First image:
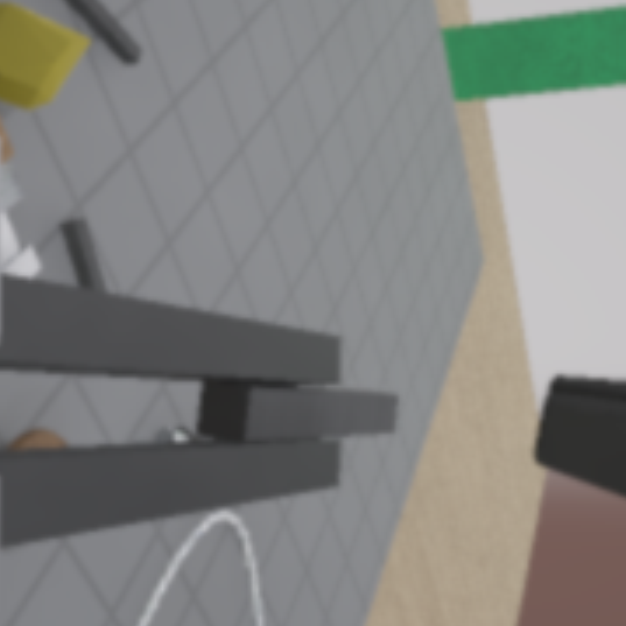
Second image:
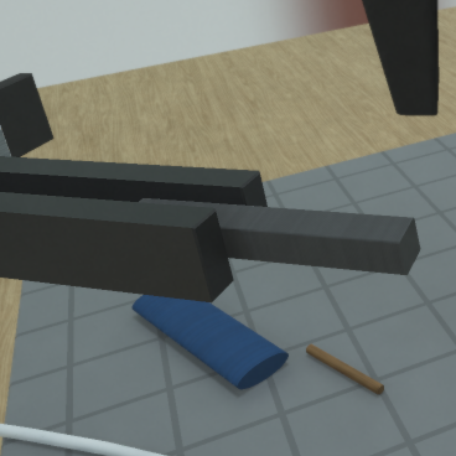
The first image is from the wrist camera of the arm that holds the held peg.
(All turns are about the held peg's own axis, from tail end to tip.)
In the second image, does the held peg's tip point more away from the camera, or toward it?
Toward
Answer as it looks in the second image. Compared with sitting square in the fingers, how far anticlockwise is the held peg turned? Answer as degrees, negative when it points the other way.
+7.4
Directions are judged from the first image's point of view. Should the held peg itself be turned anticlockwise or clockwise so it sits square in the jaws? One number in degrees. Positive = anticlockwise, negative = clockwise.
+7.4
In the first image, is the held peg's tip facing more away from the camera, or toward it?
Away
